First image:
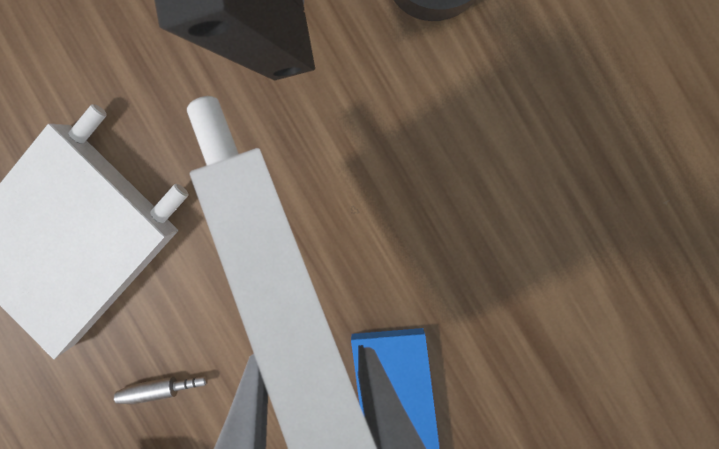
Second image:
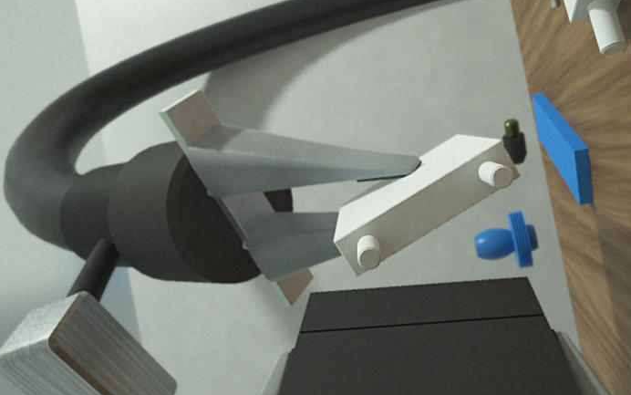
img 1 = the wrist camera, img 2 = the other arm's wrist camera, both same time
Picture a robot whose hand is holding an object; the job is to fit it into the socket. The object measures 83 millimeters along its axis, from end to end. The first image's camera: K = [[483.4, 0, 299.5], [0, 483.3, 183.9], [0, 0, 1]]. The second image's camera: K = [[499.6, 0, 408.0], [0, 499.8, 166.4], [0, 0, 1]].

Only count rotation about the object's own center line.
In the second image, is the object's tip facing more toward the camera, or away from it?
toward
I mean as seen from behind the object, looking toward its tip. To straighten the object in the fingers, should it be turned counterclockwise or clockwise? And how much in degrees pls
6° counterclockwise
